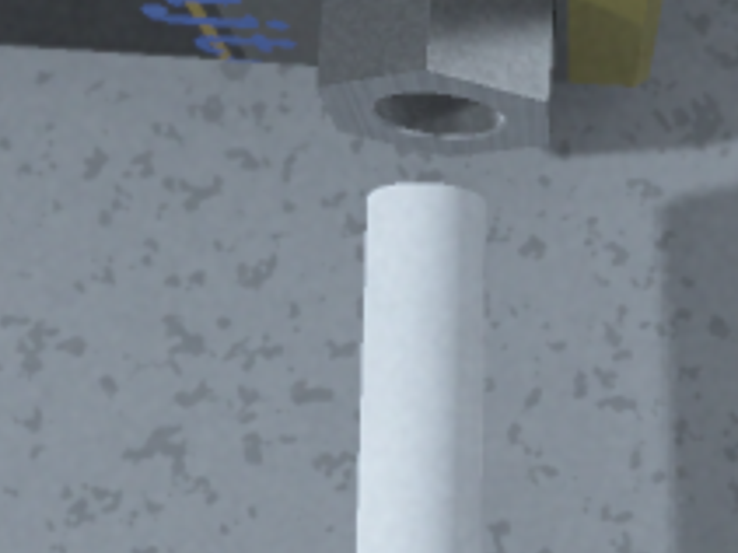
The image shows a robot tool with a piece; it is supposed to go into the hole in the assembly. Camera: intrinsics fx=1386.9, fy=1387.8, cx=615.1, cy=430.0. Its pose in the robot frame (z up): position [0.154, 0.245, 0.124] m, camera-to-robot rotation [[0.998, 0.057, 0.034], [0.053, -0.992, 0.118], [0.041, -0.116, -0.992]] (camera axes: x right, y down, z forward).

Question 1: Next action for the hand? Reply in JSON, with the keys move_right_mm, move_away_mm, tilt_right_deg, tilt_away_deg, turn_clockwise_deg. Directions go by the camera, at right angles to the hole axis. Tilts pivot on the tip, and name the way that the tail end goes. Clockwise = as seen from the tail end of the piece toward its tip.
{"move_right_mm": 0.4, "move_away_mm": 4.3, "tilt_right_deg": -3, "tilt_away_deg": 3, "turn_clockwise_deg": 0}

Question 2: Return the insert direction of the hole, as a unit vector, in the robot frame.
[0.00, 1.00, 0.00]

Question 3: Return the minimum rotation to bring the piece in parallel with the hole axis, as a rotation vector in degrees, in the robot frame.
[2, 0, -3]

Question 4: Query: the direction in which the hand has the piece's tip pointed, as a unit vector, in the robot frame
[-0.05, 1.00, -0.04]

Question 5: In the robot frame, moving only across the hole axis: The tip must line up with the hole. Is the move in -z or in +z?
-z

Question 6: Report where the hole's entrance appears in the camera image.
[437, 117]

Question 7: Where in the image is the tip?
[427, 202]

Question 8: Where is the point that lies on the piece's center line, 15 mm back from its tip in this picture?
[422, 400]

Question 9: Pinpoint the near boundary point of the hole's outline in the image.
[439, 95]

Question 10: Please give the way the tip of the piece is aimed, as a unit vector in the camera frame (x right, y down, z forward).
[0.00, -0.99, 0.15]

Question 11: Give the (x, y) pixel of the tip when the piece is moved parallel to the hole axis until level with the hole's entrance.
[434, 98]

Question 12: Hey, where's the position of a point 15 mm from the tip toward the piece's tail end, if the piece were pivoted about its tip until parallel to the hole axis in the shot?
[413, 401]
